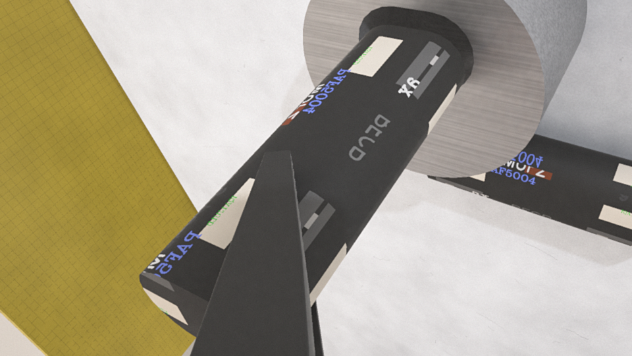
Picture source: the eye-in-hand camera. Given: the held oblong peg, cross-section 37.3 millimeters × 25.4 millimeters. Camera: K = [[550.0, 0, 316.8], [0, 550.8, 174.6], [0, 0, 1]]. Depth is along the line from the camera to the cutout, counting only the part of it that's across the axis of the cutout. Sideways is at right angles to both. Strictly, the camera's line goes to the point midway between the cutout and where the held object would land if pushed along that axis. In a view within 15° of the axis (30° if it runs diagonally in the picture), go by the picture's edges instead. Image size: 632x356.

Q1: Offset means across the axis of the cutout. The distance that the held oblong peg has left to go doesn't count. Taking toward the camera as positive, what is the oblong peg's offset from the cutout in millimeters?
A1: 1.2 mm
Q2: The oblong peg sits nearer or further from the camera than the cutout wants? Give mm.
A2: Nearer, 1.2 mm.
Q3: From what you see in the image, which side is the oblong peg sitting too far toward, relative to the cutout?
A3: The right
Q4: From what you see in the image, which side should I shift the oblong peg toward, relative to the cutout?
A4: The left
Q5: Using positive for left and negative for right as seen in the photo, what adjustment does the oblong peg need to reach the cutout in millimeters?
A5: +1.9 mm
